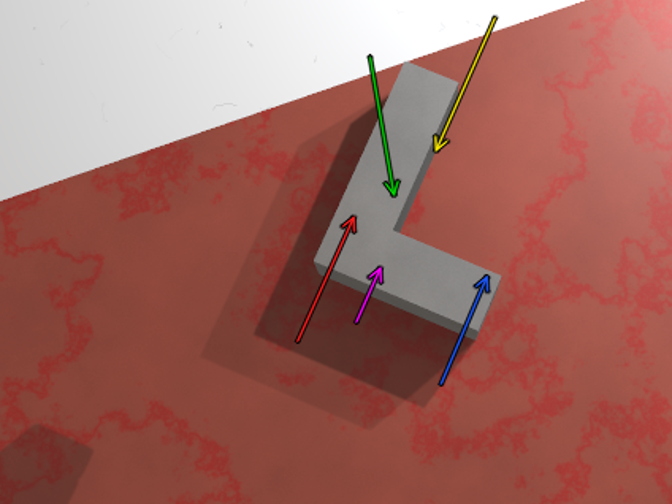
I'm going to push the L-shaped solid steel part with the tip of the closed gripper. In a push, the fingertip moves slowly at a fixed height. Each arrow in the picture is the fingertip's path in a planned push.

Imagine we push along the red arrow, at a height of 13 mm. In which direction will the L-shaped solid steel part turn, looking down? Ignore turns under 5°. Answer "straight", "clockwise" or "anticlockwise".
clockwise
